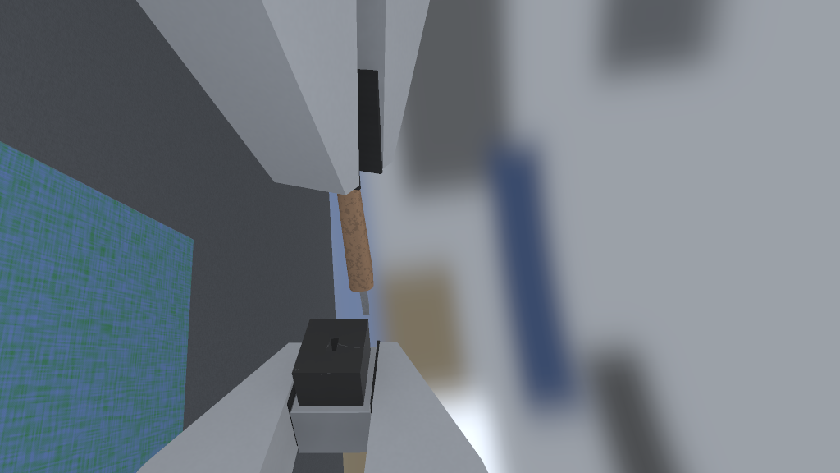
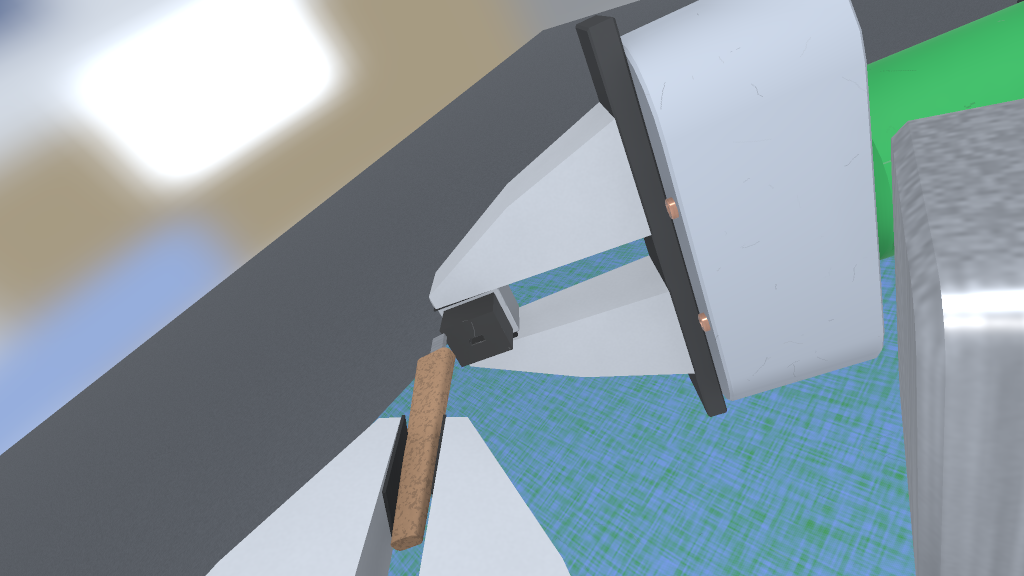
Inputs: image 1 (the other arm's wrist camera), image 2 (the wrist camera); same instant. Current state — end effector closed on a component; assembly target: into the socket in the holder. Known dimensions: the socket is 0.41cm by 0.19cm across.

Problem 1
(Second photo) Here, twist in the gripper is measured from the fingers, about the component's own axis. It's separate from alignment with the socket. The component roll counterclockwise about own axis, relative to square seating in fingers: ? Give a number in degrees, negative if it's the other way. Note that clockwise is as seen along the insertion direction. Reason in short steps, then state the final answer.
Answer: Across its tip, its midline runs from x=434, y=340 to x=445, y=334
Square in the fingers, that would run from x=433, y=337 to x=446, y=337
So it's rolled about 30° counterclockwise
So: +30
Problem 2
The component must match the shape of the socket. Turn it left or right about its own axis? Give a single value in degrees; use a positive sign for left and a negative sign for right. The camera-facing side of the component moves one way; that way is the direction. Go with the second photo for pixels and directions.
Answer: -7
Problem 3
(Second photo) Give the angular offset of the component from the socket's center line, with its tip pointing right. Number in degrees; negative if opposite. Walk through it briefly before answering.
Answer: Tip at x=440, y=337
50 mm back along its center line: x=411, y=513
If it were straight, that would be at x=405, y=505
The difference has a component of 6.9 px right
At about 5.76 px/mm, that's 6.9 / 5.76 = 1.2 mm
Its rear end leans asin(1.2 / 50) = 1° that way, so its tip points left
So: -1
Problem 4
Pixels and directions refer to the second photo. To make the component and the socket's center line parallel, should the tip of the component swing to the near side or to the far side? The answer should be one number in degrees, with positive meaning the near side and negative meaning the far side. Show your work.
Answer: Tip at x=440, y=337
50 mm back along its center line: x=411, y=513
If it were straight, that would be at x=405, y=505
The difference has a component of 8.3 px to the far side
At about 3.65 px/mm, that's 8.3 / 3.65 = 2.3 mm
Its rear end leans asin(2.3 / 50) = 3° that way, so its tip points to the near side
So: -3
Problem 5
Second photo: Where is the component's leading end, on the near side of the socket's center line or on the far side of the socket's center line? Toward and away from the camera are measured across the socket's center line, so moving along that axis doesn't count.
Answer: Near side
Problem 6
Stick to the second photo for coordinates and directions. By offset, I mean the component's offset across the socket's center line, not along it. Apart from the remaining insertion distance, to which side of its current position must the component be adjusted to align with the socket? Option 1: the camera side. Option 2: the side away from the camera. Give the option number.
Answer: 2
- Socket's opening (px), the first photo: x=333, y=343
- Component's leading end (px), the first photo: x=366, y=310
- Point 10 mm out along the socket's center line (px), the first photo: x=327, y=307
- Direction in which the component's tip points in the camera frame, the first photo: [0.05, 0.87, 0.49]
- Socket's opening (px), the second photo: x=476, y=340
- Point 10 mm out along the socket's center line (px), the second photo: x=474, y=363
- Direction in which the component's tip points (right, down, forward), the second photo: [-0.02, -0.54, 0.84]
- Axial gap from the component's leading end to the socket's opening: 3.0 mm
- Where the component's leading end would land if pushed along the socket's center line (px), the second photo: x=441, y=330
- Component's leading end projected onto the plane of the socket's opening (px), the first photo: x=367, y=320
